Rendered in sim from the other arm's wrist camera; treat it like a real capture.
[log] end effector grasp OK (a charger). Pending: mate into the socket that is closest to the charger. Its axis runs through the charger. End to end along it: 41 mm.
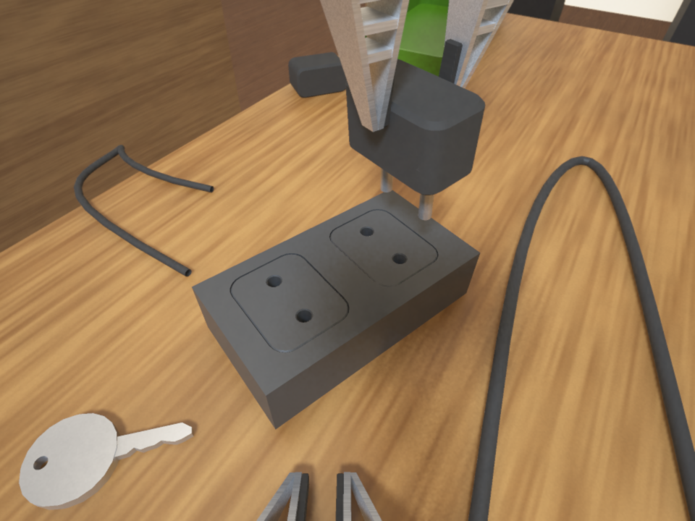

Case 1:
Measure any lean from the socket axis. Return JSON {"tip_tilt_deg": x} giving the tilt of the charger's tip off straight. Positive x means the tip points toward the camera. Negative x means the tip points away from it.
{"tip_tilt_deg": -3.2}
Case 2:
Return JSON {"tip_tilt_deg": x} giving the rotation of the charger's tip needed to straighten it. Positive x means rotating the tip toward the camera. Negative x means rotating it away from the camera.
{"tip_tilt_deg": 3.2}
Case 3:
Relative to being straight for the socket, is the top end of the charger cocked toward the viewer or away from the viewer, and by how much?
Toward the viewer, 3.2°
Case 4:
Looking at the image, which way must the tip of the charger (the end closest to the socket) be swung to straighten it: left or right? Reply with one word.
left
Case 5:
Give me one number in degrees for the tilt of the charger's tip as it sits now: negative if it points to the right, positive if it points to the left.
-3.5°
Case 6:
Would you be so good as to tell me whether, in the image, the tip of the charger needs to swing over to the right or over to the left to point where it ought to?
It needs to swing 3.5° over to the left.
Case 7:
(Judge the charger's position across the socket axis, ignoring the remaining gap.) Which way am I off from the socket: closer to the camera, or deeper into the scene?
Closer to the camera.
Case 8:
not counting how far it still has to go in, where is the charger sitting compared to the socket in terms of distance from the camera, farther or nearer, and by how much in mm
nearer, 1.6 mm
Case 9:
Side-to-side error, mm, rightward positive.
6.1 mm
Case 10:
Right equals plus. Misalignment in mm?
6.1 mm
